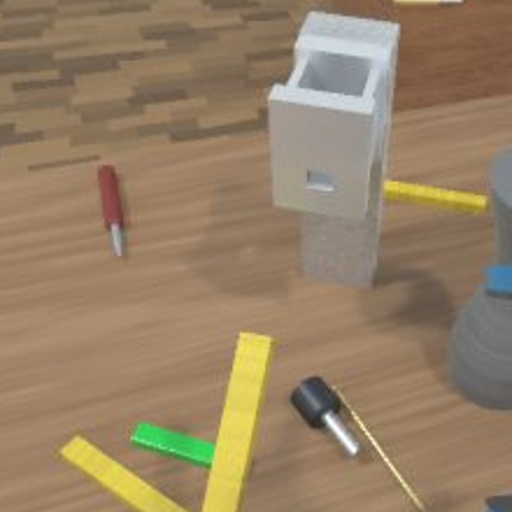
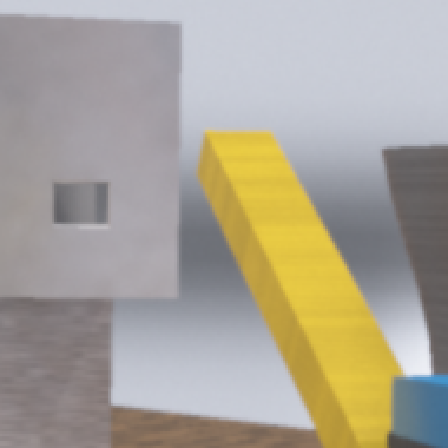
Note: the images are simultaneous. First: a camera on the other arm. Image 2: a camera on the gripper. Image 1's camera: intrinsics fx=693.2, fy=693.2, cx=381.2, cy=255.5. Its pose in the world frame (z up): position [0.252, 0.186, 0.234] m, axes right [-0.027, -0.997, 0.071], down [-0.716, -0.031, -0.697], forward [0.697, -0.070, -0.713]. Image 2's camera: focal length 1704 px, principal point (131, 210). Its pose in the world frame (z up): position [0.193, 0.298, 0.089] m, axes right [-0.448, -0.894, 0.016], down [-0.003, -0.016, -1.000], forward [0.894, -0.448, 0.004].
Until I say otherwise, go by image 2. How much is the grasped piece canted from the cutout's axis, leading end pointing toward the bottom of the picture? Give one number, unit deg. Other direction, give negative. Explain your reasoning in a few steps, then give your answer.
Leading end at (233, 152)
30 mm back along its center line: (316, 314)
If it were straight, that would be at (338, 142)
The difference has a component of 173.1 px toward the bottom of the picture
At about 10.45 px/mm, that's 173.1 / 10.45 = 16.6 mm
Its tail end leans asin(16.6 / 30) = 34° that way, so its leading end points toward the top of the picture
=> -34
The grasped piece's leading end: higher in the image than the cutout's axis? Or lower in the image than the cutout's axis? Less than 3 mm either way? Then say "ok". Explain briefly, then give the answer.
Leading end at (233, 152), cutout at (82, 203)
Gap along the axis ≈ 68.0 mm
Pushed straight in, it lands at (83, 167)
Its miss has a component of 36.5 px toward the top of the picture
Scale that way ≈ 6.68 px/mm
Offset = 36.5 / 6.68 = 5.5 mm
=> higher
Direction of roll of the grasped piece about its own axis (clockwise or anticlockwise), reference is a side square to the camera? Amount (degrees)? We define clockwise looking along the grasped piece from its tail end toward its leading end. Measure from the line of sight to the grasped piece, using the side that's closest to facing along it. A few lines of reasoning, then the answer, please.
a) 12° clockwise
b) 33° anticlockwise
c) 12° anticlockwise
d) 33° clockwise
Across its leading end, its midline runs from (200, 152) to (266, 152)
Square to the camera, that would run from (202, 168) to (264, 136)
So it's rolled about 33° clockwise
=> d
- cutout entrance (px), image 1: (319, 180)
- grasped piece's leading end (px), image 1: (258, 335)
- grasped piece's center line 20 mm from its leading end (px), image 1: (241, 417)
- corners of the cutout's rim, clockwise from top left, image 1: (306, 170), (332, 175), (331, 190), (306, 186)
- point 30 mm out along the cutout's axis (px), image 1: (296, 245)
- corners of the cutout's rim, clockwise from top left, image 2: (55, 182), (109, 183), (108, 225), (54, 224)
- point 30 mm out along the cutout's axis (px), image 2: (137, 203)
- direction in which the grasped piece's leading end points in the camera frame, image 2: [-0.22, -0.55, 0.80]
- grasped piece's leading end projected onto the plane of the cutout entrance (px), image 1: (319, 167)
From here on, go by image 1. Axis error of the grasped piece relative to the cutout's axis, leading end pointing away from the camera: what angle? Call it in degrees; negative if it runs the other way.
-33
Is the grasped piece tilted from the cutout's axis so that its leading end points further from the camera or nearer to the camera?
nearer
